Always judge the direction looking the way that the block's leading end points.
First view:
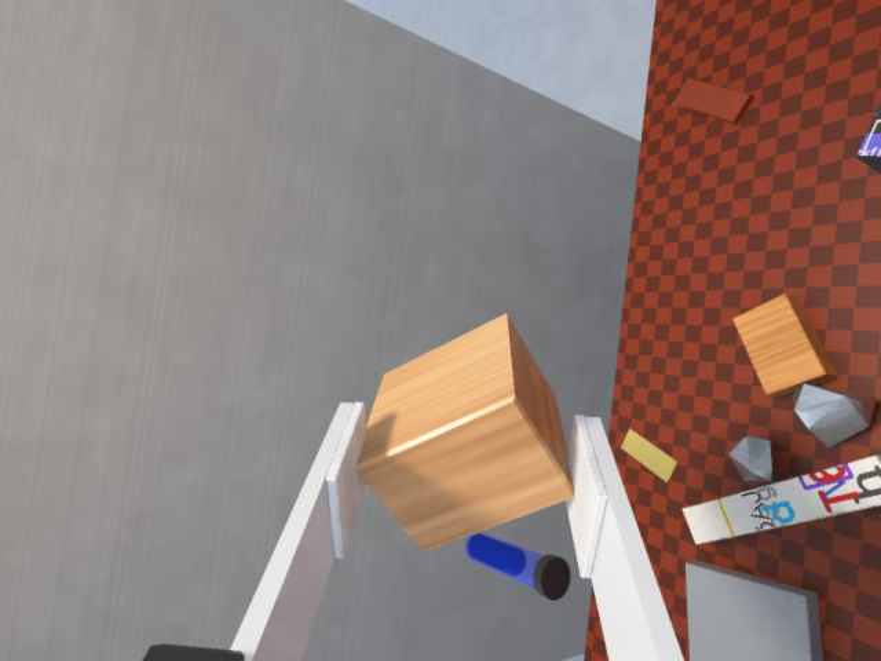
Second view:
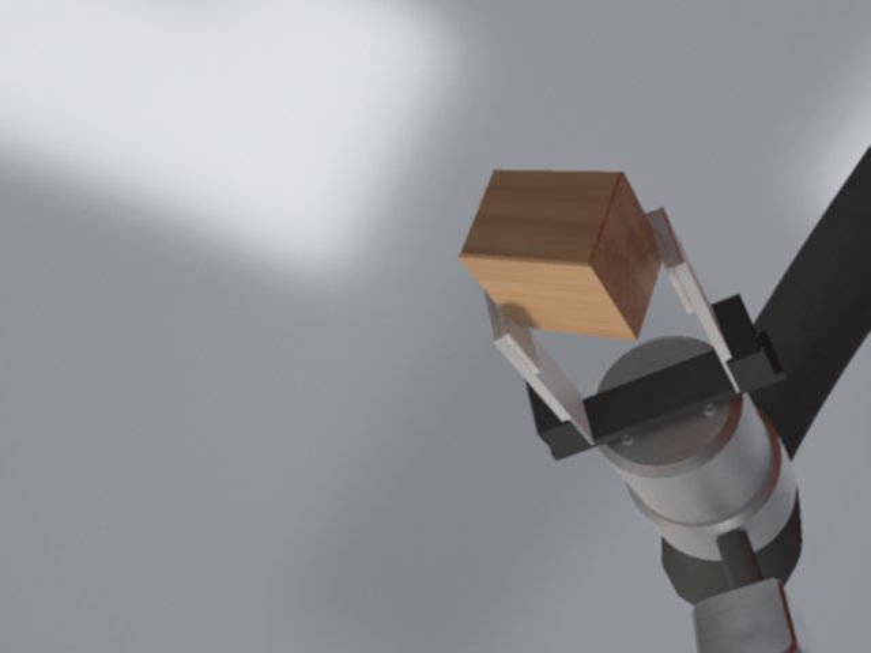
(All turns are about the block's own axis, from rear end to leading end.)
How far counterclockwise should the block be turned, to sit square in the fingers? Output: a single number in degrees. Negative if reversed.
-32

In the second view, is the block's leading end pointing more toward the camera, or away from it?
Toward

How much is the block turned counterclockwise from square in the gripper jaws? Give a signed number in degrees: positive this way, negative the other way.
32
